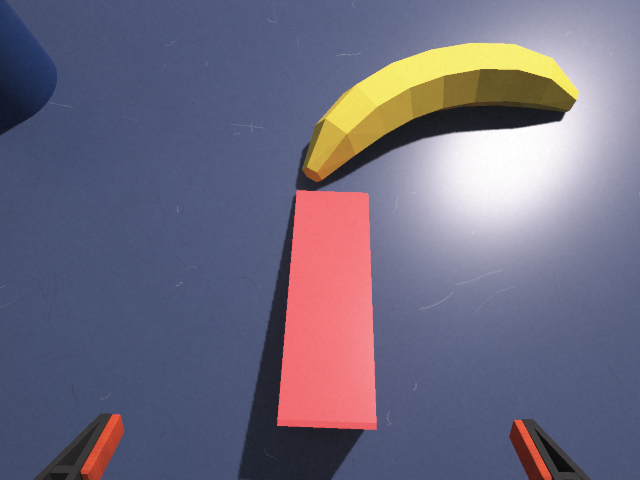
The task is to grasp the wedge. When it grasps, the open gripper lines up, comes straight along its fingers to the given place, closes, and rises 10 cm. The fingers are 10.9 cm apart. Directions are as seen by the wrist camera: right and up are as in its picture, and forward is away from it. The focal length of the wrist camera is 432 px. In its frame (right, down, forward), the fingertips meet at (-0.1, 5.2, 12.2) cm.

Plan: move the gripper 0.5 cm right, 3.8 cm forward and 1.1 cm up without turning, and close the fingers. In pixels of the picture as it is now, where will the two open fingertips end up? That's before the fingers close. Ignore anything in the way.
(182, 348) and (476, 352)

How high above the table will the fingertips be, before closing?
1.7 cm

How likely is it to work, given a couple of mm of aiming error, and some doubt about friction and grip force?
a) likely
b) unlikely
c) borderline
a

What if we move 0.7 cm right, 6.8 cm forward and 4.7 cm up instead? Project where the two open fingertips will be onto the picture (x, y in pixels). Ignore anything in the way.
(209, 250) and (458, 254)

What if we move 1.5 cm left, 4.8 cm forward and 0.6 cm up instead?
(139, 356) and (417, 359)
